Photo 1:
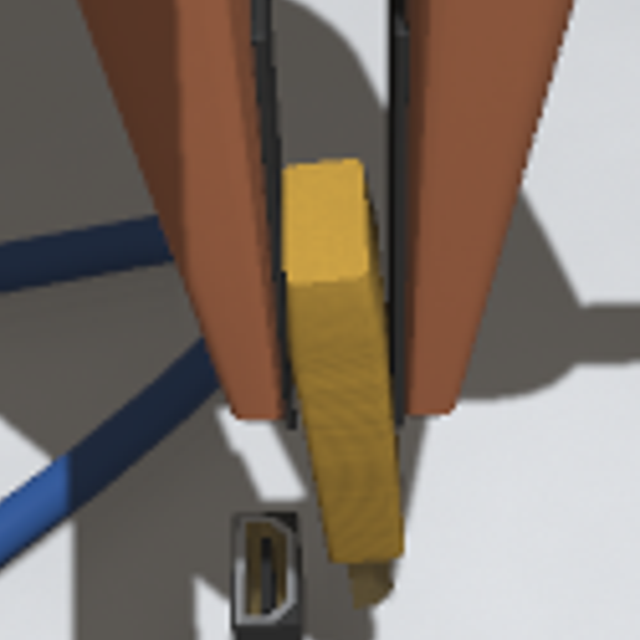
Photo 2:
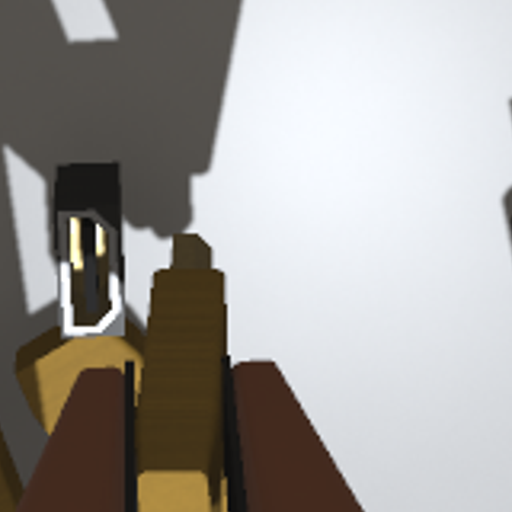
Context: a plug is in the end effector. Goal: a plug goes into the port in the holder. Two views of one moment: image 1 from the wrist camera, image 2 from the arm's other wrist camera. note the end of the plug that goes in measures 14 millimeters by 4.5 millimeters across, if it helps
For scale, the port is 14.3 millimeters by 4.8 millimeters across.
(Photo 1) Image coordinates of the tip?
x=371, y=556
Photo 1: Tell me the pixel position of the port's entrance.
x=265, y=568
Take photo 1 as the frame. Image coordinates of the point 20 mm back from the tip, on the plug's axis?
x=353, y=427
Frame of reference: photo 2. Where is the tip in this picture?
x=194, y=282
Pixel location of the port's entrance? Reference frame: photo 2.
x=89, y=272
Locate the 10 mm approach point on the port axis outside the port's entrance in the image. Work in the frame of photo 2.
x=87, y=311
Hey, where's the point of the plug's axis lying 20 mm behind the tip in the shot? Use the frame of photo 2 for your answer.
x=186, y=383
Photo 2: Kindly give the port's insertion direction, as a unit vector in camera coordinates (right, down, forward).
[-0.07, -0.38, 0.92]
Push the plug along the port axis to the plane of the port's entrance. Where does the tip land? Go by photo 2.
x=193, y=274
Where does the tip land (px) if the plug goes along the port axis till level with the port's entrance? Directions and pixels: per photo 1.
x=372, y=570
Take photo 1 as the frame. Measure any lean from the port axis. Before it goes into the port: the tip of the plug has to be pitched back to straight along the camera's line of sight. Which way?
Toward the lens
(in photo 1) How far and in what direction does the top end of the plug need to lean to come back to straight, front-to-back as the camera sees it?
6° away from the camera
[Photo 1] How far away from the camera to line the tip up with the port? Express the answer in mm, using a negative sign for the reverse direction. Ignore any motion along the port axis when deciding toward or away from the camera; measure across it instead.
+1.3
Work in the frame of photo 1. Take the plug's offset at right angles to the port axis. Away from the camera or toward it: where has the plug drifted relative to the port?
Toward it
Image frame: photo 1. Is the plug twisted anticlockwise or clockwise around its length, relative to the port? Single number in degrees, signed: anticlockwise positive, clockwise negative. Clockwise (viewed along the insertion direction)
0
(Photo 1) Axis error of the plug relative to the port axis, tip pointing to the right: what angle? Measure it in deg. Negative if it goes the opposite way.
+5
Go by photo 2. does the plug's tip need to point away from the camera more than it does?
yes
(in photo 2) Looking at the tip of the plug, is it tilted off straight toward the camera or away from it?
Toward
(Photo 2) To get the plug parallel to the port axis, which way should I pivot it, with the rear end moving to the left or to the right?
Right
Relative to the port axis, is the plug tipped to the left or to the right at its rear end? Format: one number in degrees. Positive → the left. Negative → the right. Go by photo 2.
+5
